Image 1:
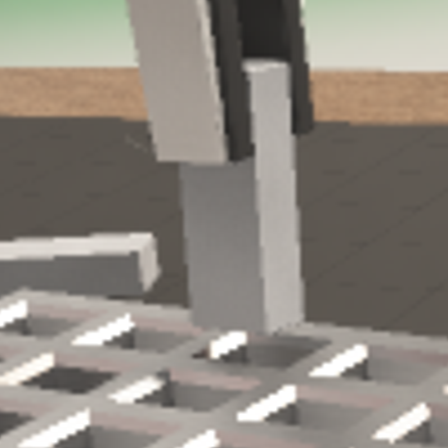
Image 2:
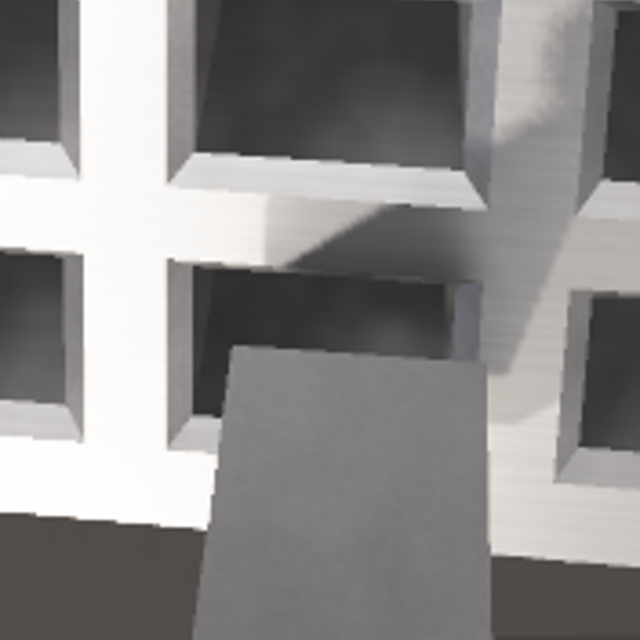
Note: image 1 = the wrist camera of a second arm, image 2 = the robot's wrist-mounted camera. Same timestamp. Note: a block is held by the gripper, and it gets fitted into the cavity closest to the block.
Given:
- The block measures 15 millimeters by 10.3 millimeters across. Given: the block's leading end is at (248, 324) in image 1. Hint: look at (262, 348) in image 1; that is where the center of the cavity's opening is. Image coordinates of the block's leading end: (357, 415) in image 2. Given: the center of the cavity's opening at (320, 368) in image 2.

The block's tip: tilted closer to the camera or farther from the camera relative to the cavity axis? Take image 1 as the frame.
closer
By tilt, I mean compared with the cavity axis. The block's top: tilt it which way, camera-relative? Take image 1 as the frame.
Toward the camera.
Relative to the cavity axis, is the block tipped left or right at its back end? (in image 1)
right
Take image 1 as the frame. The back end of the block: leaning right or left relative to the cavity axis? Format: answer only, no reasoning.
right
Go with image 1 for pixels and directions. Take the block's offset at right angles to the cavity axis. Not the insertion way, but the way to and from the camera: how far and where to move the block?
1.6 mm closer to the camera
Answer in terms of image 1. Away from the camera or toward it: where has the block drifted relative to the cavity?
Away from it
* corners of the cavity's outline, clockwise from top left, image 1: (201, 354), (244, 332), (323, 342), (282, 365)
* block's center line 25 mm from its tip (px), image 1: (237, 174)
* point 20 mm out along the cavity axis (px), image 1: (247, 231)
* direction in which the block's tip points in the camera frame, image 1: [0.02, 0.96, 0.29]
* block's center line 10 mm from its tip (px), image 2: (349, 549)
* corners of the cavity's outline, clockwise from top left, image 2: (190, 281), (456, 301), (447, 453), (189, 432)
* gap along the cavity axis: 3.9 mm
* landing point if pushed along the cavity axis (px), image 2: (359, 372)
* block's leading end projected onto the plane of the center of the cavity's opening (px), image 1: (251, 346)
